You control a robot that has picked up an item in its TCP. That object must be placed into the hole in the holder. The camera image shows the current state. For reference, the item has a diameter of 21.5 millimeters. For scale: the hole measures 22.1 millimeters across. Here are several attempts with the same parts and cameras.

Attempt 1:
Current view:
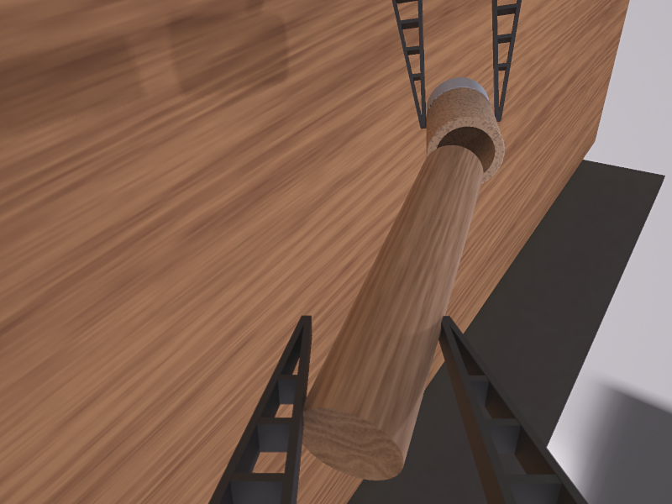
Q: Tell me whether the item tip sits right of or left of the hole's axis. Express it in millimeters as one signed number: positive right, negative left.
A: -5
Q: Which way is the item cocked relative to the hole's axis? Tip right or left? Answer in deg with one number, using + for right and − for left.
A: 12
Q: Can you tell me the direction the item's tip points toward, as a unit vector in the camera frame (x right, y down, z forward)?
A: [0.36, -0.58, 0.74]

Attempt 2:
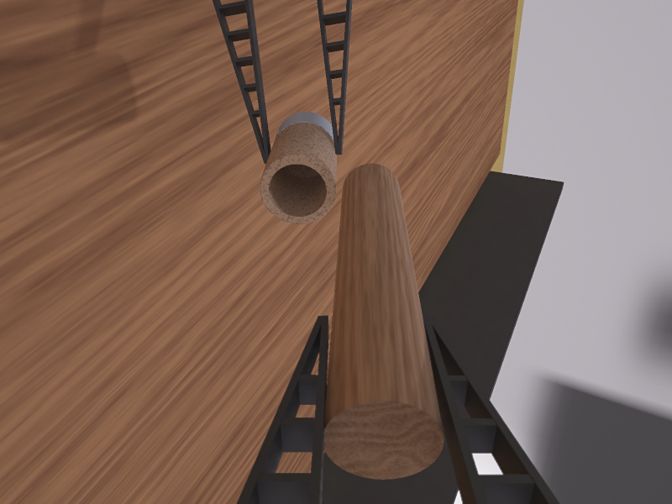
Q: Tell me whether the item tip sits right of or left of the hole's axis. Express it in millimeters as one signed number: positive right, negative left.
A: 28
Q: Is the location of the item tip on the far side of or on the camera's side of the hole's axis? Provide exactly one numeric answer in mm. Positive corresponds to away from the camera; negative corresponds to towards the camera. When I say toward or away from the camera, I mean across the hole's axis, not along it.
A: -2
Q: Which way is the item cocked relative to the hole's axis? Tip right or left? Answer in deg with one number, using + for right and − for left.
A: 2
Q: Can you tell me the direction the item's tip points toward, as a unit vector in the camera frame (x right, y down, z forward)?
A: [0.04, -0.51, 0.86]

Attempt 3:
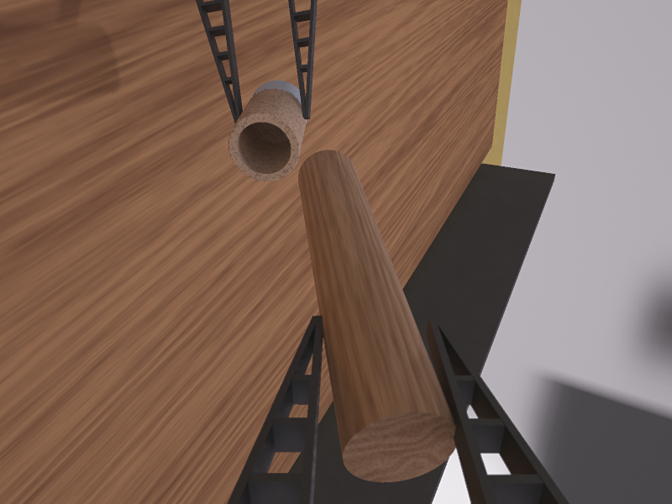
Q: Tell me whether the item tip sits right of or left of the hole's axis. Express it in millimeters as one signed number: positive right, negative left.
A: 26
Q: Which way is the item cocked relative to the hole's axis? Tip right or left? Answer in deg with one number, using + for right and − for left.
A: -9
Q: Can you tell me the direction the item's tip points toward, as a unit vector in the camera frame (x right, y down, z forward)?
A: [-0.14, -0.57, 0.81]

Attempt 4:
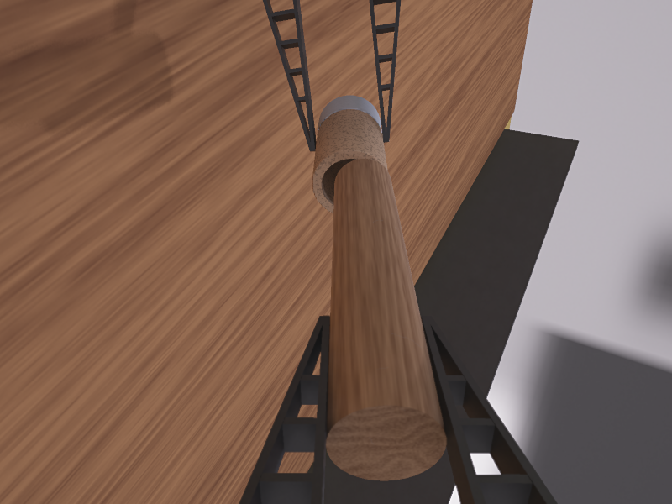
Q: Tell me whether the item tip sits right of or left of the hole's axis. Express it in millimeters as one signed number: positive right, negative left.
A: 5
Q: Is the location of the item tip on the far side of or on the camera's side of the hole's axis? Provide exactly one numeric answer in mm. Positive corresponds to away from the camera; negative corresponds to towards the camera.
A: 0
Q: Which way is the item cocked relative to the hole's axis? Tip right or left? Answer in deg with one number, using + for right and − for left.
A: -1
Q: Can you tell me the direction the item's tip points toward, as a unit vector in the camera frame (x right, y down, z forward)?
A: [0.01, -0.54, 0.84]

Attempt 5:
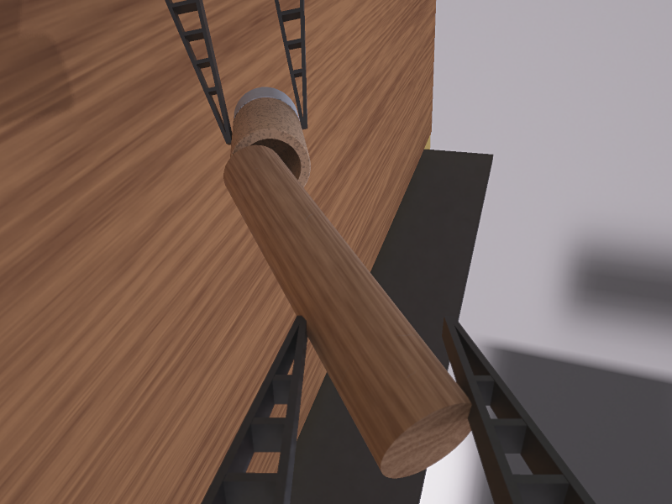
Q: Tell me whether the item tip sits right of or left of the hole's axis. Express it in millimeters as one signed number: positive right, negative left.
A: -6
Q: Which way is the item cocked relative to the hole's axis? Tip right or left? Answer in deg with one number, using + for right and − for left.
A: -17
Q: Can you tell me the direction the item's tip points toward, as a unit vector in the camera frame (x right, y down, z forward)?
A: [-0.42, -0.57, 0.70]

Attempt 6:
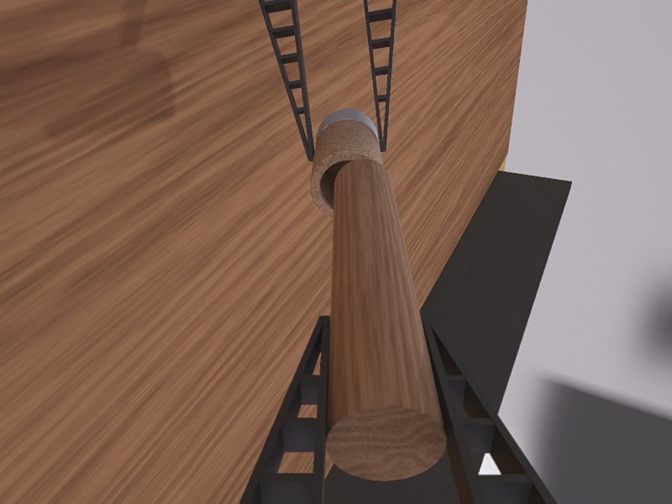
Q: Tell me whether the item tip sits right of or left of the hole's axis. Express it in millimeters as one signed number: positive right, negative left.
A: 6
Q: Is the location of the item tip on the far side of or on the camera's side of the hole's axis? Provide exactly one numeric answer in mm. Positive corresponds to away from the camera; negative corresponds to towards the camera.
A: -1
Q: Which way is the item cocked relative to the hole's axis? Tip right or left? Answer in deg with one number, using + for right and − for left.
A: 0
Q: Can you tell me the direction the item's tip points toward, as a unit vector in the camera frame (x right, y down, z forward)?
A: [0.01, -0.54, 0.84]

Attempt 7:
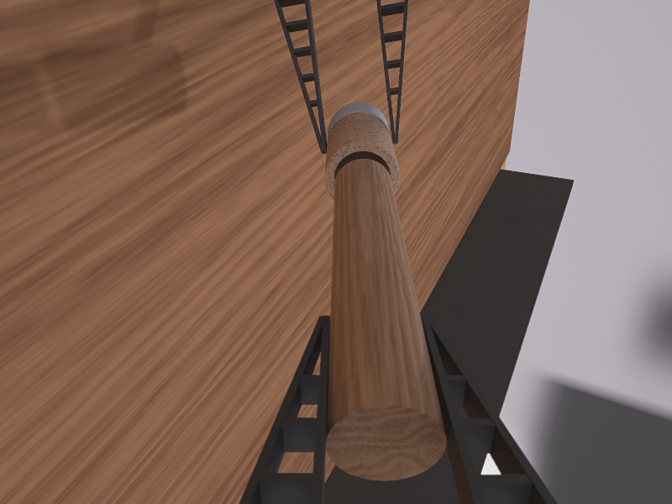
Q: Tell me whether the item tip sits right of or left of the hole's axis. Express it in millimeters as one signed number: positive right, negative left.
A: 0
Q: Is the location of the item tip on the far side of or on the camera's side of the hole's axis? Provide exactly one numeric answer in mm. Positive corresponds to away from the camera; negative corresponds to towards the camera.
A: 0
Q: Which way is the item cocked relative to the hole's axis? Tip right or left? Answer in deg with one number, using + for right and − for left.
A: 0
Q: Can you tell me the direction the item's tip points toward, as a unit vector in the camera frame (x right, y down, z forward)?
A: [0.01, -0.54, 0.84]

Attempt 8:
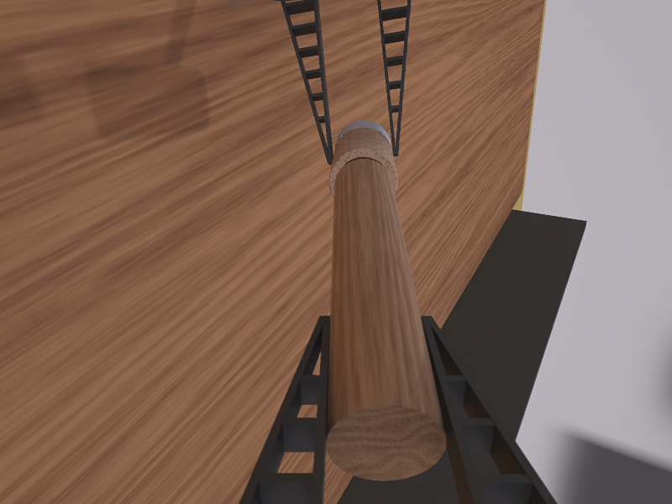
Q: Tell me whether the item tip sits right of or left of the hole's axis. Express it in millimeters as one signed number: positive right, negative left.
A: 0
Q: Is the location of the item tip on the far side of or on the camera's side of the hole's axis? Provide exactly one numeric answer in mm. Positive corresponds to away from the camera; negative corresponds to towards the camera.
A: -6
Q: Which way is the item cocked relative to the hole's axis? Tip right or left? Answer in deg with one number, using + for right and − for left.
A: -2
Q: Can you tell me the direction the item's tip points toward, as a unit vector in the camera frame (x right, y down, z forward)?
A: [0.01, -0.54, 0.84]
